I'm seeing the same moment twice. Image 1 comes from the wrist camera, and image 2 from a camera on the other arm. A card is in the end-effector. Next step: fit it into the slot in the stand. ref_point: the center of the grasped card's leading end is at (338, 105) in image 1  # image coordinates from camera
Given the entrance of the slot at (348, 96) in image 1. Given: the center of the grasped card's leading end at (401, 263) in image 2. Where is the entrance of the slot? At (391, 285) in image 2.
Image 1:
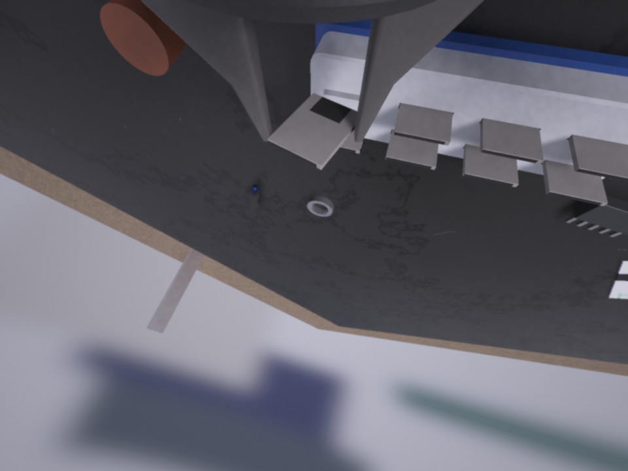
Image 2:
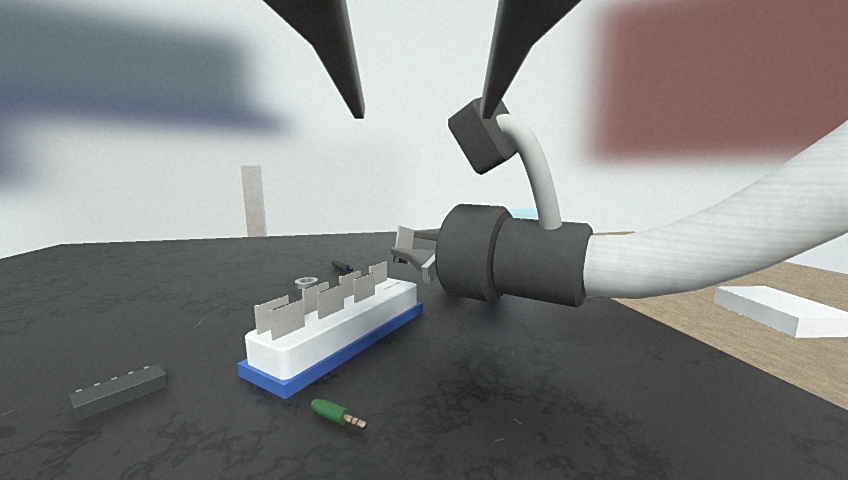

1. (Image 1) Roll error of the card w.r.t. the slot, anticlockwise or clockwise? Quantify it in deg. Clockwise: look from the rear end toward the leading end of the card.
0°
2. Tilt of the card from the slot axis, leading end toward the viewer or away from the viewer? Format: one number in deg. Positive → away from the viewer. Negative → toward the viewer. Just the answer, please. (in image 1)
-5
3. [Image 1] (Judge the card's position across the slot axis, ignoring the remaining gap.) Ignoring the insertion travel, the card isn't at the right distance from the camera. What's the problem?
It's too close to the camera.
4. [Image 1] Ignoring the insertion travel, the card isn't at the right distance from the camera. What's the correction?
Move it farther from the camera.
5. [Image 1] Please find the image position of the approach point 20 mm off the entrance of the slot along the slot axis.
(338, 123)
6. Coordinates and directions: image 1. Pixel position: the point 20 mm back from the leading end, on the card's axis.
(311, 134)
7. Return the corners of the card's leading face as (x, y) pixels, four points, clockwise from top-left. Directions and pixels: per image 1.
(313, 92), (364, 113), (363, 118), (313, 97)
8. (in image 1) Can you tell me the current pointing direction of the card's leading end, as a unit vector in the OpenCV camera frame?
[0.55, -0.75, 0.38]
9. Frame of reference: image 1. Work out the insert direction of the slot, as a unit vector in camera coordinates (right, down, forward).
[0.28, -0.85, 0.45]
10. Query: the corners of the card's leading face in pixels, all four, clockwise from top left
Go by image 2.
(392, 262), (407, 263), (409, 264), (394, 262)
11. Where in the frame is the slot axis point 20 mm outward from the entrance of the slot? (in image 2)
(391, 264)
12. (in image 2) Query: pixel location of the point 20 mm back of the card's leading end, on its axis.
(404, 240)
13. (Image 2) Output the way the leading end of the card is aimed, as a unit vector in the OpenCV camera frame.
[-0.14, 0.99, -0.07]
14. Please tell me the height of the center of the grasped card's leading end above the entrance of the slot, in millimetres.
23
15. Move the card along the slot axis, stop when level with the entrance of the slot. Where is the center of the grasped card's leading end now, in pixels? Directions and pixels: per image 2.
(401, 288)
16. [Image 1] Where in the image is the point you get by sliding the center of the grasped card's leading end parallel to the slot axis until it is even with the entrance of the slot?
(350, 72)
